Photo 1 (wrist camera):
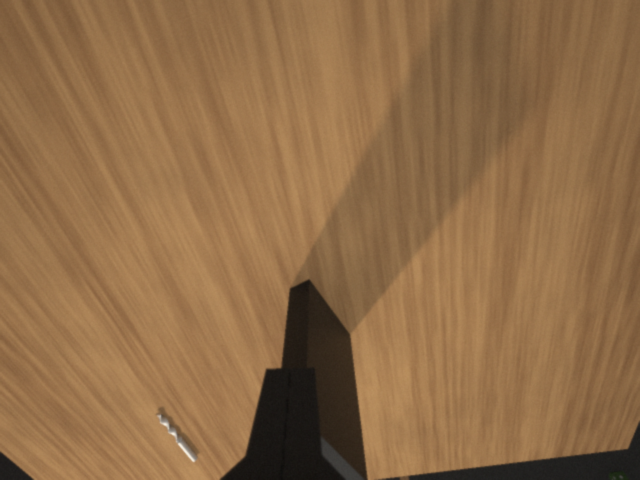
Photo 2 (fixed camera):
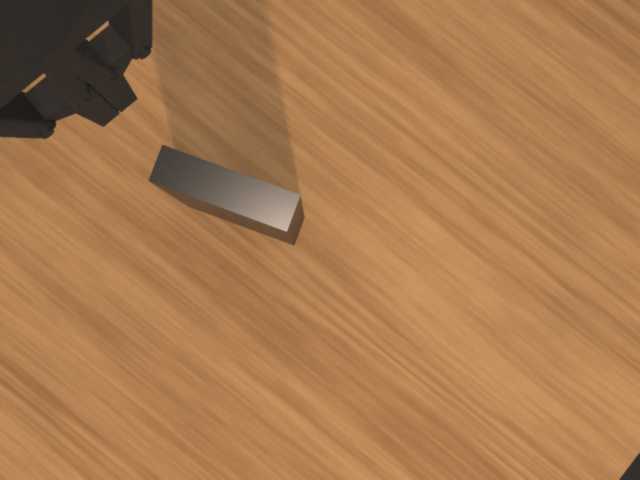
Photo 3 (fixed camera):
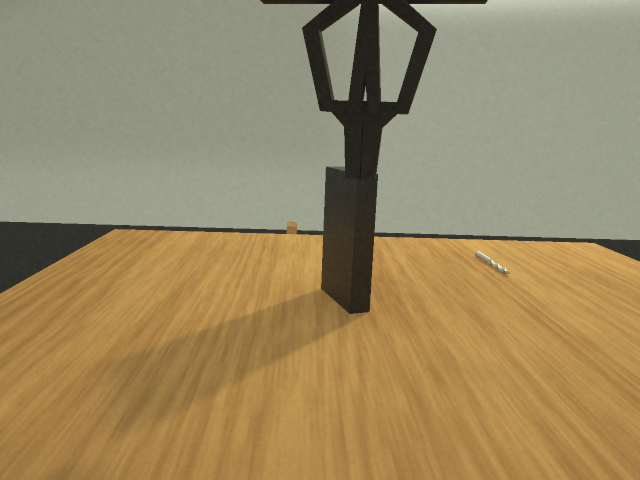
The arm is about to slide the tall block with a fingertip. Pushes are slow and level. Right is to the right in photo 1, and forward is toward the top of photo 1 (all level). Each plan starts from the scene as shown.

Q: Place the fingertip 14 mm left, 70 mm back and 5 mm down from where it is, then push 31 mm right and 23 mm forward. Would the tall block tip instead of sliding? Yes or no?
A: Yes

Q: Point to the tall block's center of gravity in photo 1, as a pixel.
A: (322, 370)

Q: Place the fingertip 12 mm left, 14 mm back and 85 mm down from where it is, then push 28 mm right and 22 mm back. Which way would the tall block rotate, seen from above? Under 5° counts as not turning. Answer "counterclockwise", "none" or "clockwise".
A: clockwise

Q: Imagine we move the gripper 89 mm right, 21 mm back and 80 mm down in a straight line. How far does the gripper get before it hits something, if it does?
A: All the way

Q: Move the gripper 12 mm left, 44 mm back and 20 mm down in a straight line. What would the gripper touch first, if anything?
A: The tall block

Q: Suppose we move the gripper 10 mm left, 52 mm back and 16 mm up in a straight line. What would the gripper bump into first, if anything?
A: Nothing
